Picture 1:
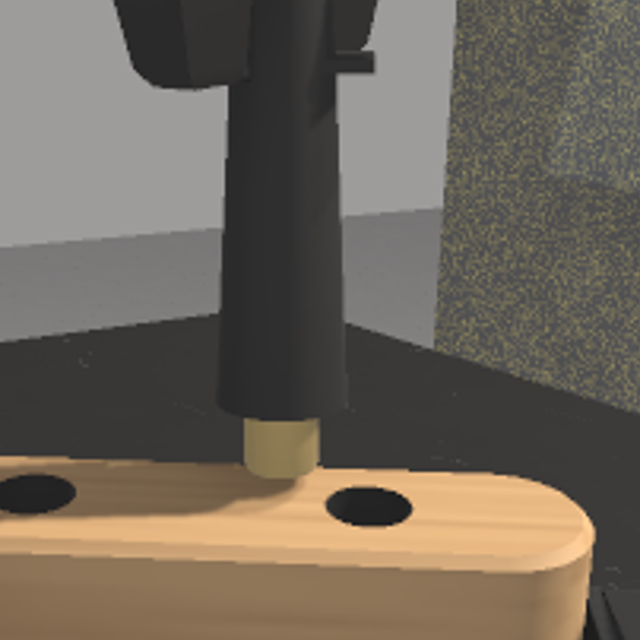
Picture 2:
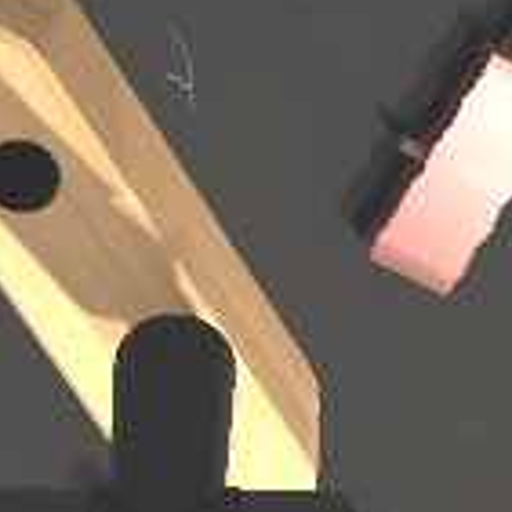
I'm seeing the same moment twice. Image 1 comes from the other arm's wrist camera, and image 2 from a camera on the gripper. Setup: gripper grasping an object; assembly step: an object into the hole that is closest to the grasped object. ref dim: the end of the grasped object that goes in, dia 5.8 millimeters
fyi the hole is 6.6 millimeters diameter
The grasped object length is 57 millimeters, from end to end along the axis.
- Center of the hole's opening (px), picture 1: (368, 506)
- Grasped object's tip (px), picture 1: (280, 466)
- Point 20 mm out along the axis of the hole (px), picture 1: (382, 251)
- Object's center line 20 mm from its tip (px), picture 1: (282, 210)
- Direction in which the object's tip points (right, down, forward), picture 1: [0.00, 0.96, 0.29]
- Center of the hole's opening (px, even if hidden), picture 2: (180, 410)
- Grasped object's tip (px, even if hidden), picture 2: (176, 339)
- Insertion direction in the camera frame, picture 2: [0.06, -0.43, 0.90]
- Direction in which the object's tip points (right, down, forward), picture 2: [0.00, -0.37, 0.93]
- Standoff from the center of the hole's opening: 1.1 mm
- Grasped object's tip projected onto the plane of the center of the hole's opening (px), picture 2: (177, 332)
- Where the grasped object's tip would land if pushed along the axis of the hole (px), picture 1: (280, 480)
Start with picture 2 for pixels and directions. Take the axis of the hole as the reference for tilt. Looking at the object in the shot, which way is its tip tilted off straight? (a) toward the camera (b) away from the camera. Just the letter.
b
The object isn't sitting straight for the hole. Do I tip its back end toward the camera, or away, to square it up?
Away
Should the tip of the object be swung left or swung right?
It should be swung right.
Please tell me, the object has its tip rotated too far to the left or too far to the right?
Too far to the left.
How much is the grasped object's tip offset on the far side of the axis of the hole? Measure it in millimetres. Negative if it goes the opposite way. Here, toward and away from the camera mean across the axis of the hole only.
-7.6
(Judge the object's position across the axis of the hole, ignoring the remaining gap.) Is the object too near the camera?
Yes
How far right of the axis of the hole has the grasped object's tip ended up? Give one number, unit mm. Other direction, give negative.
-1.3
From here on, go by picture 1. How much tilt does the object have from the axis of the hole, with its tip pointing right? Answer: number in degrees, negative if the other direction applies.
1
